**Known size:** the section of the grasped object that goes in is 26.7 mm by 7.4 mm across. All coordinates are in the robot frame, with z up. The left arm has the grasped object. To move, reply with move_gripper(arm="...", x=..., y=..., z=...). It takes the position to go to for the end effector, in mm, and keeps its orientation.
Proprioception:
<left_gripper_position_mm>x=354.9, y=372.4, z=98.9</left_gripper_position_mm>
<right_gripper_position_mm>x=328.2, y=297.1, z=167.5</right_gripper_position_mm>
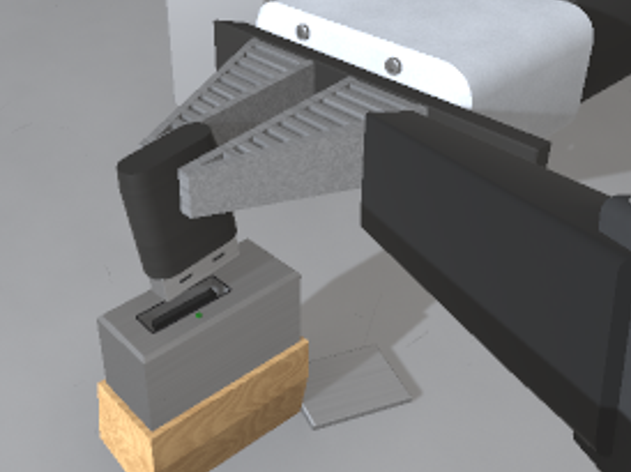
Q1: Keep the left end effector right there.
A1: move_gripper(arm="left", x=354.9, y=372.4, z=98.9)
